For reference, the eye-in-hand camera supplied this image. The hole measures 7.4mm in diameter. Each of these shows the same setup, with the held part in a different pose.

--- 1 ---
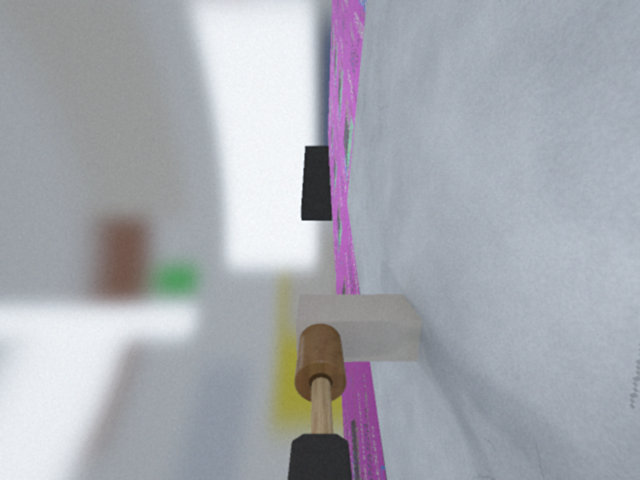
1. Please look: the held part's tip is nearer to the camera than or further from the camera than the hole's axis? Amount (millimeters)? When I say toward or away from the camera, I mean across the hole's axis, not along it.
0.3 mm nearer
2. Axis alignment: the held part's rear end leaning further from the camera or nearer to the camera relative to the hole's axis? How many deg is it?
0°
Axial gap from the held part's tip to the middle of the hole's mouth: 0.2 mm

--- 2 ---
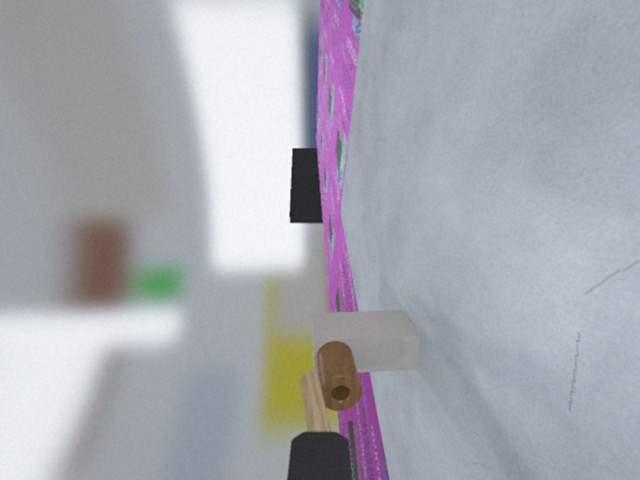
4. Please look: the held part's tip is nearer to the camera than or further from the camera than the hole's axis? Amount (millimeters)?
21.1 mm nearer
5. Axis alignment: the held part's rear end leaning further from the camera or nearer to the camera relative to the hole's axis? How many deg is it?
6° further
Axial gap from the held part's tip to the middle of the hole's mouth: 11.5 mm

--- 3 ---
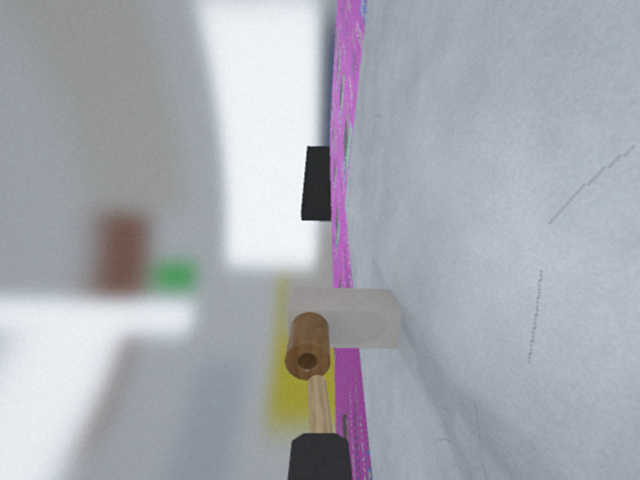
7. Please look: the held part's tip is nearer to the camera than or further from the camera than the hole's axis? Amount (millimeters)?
3.0 mm nearer
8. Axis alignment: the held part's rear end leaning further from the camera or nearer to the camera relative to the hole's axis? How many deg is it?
2° further
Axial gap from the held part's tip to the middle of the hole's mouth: 11.2 mm

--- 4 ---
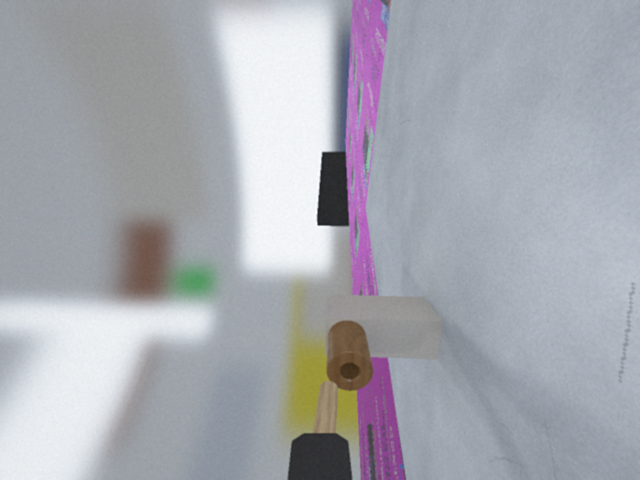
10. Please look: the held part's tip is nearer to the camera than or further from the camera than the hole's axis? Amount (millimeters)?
3.4 mm nearer
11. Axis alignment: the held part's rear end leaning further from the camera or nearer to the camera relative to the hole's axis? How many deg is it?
1° nearer
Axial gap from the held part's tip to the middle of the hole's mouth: 10.1 mm

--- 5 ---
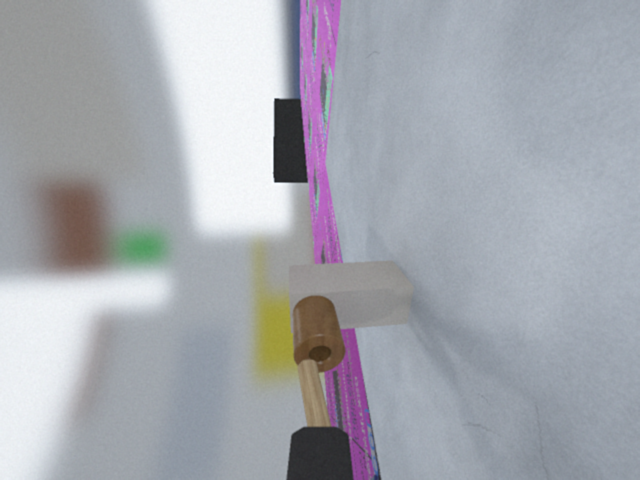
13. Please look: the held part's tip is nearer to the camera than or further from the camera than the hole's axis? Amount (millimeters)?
1.3 mm nearer
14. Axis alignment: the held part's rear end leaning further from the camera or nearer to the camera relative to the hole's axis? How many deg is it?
11° further
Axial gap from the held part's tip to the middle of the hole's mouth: 3.4 mm
